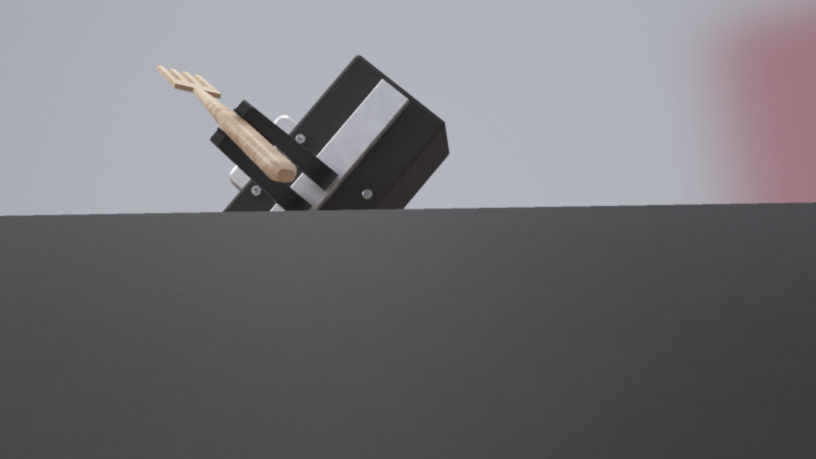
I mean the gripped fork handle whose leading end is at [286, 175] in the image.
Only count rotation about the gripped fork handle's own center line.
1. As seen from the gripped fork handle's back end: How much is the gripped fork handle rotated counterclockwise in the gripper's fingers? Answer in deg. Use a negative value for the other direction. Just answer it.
-28
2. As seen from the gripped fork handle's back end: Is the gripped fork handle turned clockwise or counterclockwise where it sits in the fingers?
clockwise
